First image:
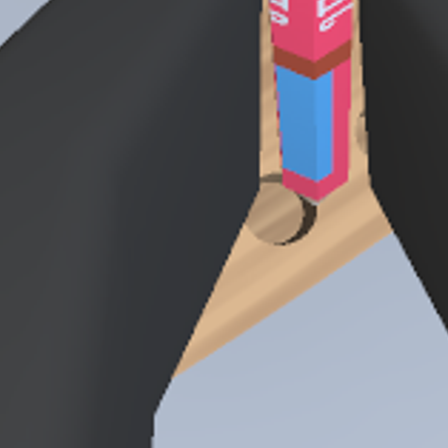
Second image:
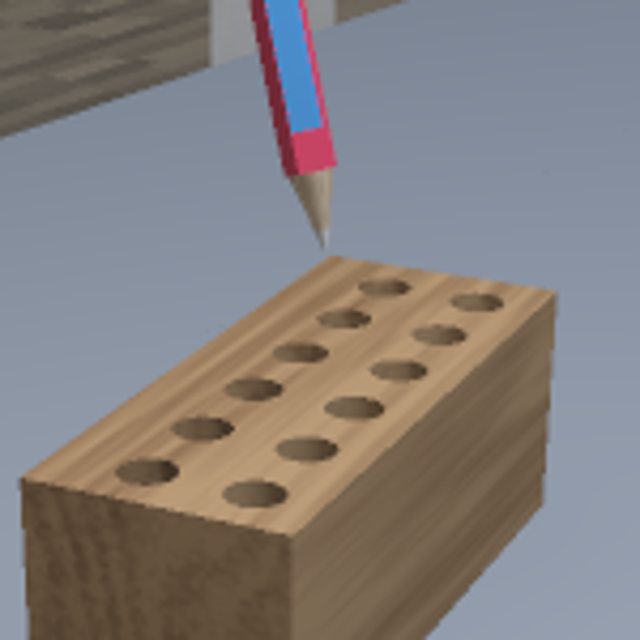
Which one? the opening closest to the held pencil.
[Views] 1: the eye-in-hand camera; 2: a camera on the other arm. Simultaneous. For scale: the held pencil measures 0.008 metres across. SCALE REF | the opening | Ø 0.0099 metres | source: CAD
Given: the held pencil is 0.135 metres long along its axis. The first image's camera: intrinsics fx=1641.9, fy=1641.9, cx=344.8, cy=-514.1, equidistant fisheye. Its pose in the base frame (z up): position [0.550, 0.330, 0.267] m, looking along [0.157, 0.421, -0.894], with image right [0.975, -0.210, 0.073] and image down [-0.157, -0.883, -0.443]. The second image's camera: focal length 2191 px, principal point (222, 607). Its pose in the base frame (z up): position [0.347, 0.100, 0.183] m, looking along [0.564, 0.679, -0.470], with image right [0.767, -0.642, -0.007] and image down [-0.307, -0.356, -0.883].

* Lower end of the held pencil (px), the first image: (315, 202)
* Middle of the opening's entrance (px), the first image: (279, 208)
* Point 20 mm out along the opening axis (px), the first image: (285, 205)
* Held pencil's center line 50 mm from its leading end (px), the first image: (309, 12)
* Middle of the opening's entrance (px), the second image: (307, 449)
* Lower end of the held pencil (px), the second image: (326, 248)
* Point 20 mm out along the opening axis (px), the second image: (308, 329)
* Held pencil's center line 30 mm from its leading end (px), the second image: (285, 47)
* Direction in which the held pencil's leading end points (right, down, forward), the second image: [0.21, 0.95, 0.23]
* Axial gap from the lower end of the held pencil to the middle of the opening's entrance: 32.2 mm
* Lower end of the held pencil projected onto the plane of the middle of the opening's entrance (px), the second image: (322, 445)
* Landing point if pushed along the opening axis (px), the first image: (301, 208)

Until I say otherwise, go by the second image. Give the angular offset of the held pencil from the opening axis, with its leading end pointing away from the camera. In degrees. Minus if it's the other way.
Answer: -14

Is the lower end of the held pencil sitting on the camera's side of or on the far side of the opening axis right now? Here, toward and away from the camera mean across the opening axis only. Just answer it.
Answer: Far side

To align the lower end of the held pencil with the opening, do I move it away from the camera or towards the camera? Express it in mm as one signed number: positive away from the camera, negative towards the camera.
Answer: -1.6

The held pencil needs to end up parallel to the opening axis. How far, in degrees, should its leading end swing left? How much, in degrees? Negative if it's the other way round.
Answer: 12

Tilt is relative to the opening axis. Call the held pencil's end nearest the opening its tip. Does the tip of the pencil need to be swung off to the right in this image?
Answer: No.

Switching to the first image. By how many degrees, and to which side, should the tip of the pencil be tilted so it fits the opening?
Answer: 4° to the left

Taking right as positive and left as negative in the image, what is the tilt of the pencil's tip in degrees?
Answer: 4°
